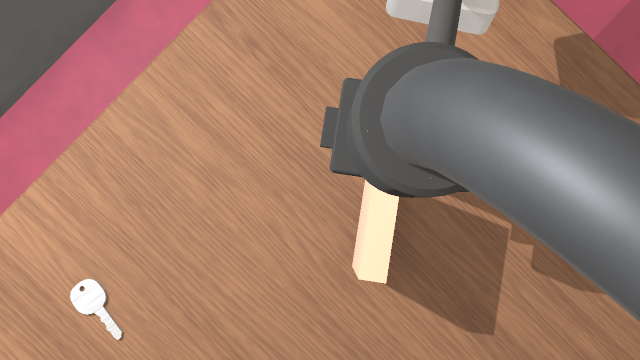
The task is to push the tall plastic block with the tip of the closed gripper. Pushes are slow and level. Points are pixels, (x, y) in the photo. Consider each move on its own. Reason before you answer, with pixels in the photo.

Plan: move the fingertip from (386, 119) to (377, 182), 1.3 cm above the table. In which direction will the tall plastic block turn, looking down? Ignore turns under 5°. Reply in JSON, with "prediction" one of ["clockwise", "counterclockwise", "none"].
Center of mass: (374, 225)
The line of the push goes through the center of mass.
That leaves almost no lever to turn it.
Answer: {"prediction": "none"}

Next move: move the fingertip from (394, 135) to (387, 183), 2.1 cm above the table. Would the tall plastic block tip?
Center of mass: (374, 225)
The push is 2.1 cm up, and the edge of the base is 3.3 cm past the center of mass.
Tipping takes table friction over about 1.6, and most tables have less.
Answer: No.

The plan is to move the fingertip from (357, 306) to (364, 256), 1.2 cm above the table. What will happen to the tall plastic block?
Center of mass: (374, 225)
Looking along the push, its line passes 0.1 cm left of the center of mass.
That leaves almost no lever to turn it.
Answer: It slides along with almost no turn.

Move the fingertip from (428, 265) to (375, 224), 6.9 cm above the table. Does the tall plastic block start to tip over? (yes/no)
Center of mass: (374, 225)
The push is 6.9 cm up, and the edge of the base is 1.0 cm past the center of mass.
Tipping takes table friction over about 0.1, and most tables have more.
Answer: yes
